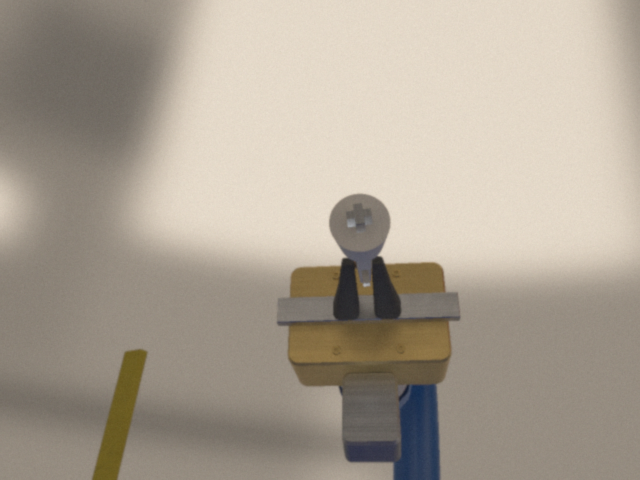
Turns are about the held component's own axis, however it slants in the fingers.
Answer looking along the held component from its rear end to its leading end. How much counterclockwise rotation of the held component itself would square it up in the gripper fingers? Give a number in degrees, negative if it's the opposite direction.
6
